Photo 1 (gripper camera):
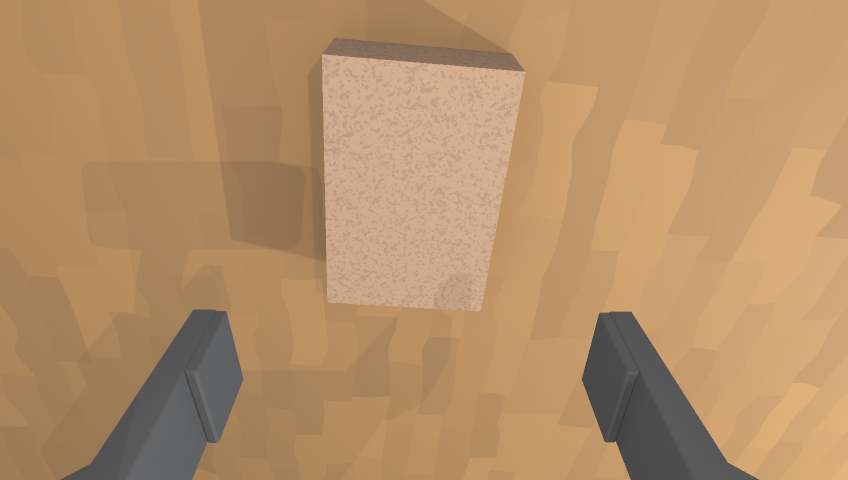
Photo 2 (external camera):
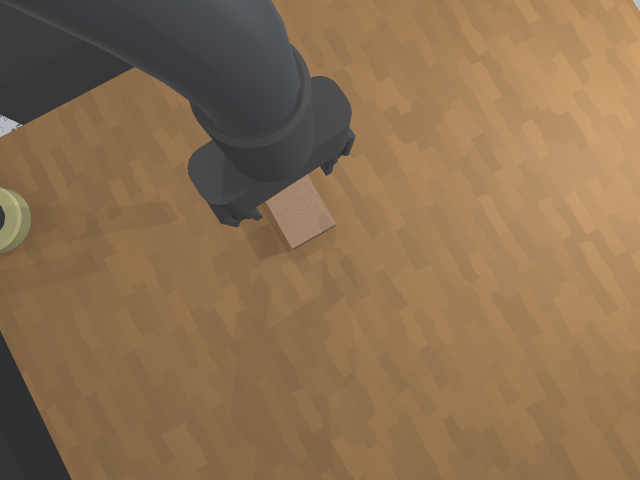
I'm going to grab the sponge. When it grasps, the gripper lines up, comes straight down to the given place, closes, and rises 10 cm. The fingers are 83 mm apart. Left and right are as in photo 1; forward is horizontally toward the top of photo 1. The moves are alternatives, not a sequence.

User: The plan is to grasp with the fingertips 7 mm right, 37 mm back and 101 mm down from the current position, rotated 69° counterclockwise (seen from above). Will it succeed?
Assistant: No.

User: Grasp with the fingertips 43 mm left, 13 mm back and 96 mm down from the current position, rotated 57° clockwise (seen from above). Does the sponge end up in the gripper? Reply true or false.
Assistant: false

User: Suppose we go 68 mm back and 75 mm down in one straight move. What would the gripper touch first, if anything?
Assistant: Nothing

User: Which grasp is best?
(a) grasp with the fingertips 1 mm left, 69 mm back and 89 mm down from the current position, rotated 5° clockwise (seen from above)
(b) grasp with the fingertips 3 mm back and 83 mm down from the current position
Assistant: (b)

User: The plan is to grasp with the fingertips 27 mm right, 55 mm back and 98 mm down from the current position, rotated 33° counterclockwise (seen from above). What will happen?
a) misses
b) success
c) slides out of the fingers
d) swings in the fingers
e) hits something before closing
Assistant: c

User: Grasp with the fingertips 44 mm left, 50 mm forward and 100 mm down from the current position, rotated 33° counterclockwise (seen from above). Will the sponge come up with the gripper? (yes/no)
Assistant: no

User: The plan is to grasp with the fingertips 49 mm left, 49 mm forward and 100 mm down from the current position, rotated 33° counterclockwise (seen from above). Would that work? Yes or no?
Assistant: No

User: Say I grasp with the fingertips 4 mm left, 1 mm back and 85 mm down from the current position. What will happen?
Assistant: It's held firmly, and lifts cleanly.

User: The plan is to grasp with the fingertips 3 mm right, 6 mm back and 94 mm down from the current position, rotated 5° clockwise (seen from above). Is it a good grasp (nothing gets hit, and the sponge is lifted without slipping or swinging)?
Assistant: Yes

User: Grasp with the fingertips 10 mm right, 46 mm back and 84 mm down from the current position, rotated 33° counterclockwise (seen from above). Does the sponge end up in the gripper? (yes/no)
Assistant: no

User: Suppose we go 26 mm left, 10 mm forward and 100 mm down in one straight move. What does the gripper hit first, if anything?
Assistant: The sponge

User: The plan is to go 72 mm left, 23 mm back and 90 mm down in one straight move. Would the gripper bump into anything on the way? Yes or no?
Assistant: Yes

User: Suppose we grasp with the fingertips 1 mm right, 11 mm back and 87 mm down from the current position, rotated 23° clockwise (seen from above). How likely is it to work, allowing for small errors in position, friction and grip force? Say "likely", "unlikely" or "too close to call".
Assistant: too close to call

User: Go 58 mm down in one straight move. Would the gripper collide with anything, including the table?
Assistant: No
